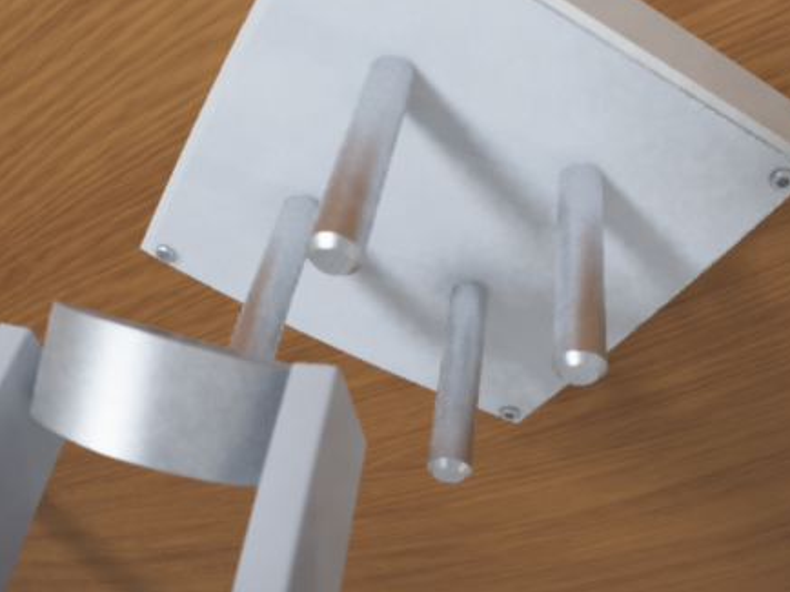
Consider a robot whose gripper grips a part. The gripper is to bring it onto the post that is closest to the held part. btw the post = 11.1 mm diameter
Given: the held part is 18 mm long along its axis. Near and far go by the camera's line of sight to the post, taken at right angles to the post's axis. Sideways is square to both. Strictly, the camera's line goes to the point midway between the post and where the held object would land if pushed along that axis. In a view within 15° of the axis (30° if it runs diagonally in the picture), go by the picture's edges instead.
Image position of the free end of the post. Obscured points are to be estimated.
(331,261)
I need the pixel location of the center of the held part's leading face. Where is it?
(189,340)
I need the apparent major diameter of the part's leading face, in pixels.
281
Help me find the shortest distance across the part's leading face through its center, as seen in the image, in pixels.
7
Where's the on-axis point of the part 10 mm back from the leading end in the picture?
(177,398)
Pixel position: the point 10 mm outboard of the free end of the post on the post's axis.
(319,303)
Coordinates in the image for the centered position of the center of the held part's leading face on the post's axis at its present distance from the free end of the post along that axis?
(301,366)
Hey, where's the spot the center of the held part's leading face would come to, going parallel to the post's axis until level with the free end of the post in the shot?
(231,239)
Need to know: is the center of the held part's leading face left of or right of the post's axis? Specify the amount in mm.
18 mm left
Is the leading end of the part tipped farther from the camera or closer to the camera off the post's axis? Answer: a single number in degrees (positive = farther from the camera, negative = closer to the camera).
-34
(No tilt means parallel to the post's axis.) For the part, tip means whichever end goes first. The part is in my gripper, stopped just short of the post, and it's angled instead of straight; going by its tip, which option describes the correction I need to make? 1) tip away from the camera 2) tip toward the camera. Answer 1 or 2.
1
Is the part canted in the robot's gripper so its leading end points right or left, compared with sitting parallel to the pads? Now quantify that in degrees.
8° right
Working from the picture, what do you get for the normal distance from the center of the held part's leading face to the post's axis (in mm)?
19
